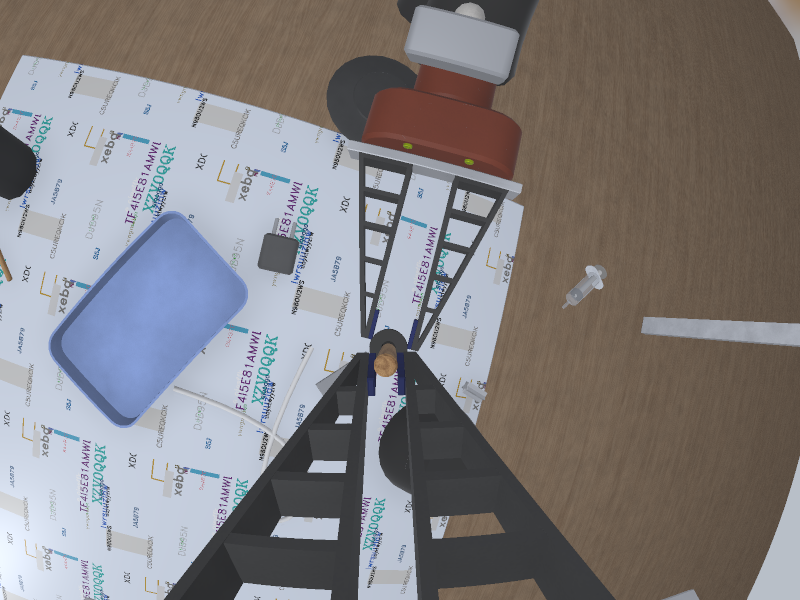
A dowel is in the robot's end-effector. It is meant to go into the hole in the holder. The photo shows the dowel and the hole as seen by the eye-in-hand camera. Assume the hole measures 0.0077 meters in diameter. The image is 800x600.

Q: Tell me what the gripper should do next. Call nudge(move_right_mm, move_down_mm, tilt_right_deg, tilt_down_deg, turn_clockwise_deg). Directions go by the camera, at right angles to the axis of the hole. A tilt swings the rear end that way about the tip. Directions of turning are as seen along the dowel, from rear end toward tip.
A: nudge(-0.3, 0.0, 0, 0, 0)
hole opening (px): [388, 348]
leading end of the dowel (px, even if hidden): [388, 351]
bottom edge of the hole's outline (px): [388, 355]
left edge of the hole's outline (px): [381, 348]
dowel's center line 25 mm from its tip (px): [387, 354]
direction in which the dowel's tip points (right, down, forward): [-0.02, 0.06, 1.00]
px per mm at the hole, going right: 1.9
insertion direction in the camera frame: [-0.02, 0.06, 1.00]
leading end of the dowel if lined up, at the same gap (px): [387, 351]
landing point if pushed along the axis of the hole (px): [388, 348]
